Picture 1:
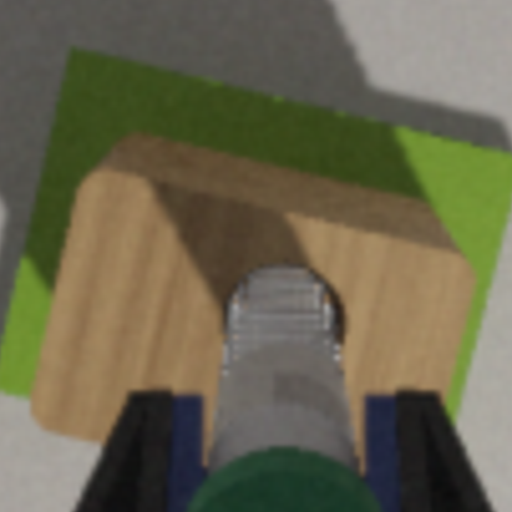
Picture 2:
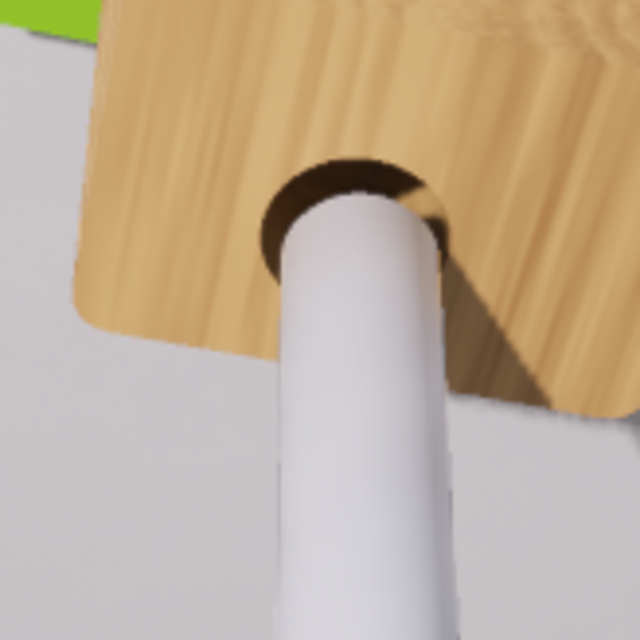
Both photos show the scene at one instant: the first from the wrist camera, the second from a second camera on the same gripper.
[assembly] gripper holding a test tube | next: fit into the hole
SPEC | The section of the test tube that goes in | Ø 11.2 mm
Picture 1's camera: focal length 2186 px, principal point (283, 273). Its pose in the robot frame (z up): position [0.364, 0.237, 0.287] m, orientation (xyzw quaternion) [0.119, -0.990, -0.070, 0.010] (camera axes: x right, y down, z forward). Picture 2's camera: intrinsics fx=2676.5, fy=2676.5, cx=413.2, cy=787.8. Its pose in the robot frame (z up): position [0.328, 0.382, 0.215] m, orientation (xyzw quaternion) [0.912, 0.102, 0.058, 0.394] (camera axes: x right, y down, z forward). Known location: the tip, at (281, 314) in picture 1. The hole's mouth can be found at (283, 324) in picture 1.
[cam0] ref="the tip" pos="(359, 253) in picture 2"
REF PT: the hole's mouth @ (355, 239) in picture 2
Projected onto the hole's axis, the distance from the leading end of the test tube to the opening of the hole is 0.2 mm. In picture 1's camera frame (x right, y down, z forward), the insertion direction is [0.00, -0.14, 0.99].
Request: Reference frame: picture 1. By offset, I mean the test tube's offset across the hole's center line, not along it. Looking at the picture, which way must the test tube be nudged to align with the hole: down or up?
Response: Down

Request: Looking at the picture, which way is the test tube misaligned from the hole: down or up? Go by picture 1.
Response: Up

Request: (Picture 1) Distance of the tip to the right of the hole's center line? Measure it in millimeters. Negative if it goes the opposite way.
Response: -0.3
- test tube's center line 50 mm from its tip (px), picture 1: (282, 407)
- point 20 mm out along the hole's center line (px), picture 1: (284, 358)
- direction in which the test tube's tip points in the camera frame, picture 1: [0.00, -0.14, 0.99]
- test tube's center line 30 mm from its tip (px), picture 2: (365, 536)
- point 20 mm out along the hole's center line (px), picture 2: (358, 419)
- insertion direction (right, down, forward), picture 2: [-0.03, -0.73, 0.68]
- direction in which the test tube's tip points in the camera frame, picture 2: [-0.03, -0.73, 0.68]
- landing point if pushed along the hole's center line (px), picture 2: (359, 252)
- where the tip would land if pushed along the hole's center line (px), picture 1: (281, 314)
